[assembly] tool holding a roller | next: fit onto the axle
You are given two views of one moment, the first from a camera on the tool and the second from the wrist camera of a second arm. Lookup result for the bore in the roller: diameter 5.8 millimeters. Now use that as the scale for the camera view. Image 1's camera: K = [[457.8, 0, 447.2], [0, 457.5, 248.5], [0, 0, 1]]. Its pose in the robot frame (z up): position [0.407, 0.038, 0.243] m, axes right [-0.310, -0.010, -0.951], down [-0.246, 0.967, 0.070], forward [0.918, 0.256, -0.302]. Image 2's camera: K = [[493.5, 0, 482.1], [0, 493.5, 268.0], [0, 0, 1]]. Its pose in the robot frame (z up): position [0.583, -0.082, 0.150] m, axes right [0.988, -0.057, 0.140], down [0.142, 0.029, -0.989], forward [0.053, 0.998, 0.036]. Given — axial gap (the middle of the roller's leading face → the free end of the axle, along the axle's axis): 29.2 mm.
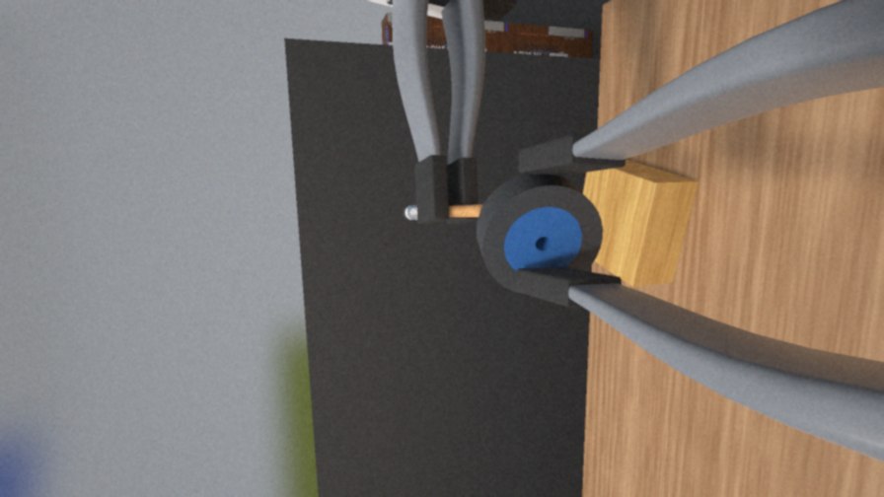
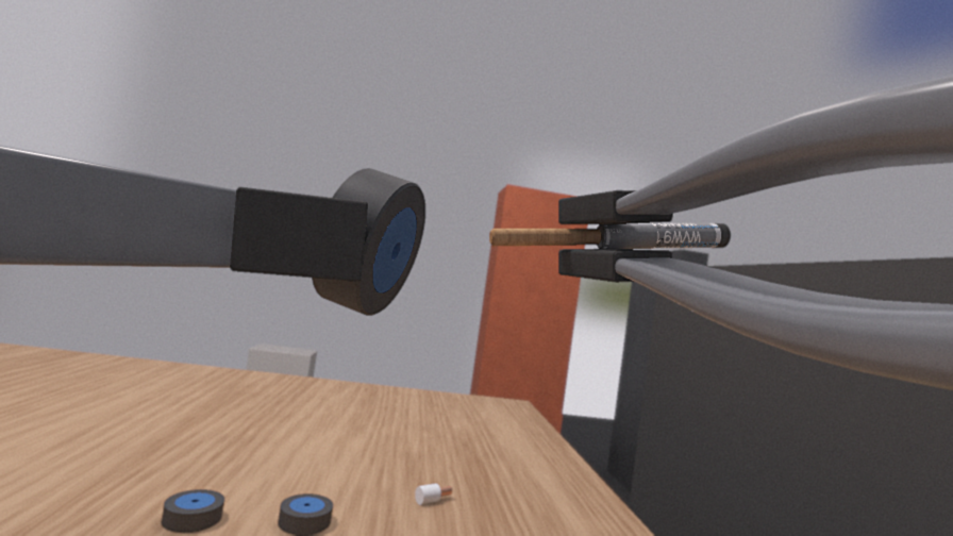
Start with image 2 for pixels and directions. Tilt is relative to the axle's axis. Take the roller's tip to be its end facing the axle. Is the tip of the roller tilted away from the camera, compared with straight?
No
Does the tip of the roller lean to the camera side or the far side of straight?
It leans to the camera side, by 25.7°.
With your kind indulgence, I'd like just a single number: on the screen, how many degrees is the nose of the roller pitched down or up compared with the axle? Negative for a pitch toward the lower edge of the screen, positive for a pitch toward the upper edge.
-19.4°
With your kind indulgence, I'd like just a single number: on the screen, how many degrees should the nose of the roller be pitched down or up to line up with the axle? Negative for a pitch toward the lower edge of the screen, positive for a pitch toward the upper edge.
+19.4°
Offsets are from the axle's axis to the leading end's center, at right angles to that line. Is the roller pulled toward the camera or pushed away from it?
pushed
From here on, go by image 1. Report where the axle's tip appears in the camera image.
(483, 210)
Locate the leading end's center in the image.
(532, 225)
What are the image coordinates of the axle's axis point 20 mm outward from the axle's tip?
(510, 210)
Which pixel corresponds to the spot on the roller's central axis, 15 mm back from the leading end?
(542, 243)
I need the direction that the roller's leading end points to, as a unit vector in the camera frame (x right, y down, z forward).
[-0.10, -0.47, 0.88]
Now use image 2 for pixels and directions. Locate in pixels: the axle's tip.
(490, 237)
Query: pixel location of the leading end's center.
(396, 251)
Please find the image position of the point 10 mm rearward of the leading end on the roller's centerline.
(368, 240)
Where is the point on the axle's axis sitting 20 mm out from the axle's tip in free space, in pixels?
(427, 238)
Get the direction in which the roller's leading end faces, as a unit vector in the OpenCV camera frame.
[0.92, 0.33, -0.19]
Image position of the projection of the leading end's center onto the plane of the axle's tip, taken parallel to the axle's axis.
(486, 249)
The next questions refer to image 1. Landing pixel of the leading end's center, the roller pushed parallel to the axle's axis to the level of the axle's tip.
(491, 224)
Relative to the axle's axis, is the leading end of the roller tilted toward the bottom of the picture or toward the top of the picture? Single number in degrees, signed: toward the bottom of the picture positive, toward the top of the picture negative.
-24.1
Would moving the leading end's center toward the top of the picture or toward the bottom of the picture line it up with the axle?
up
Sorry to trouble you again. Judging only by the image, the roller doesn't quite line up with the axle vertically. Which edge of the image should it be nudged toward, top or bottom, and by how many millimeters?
Top, 6.1 mm
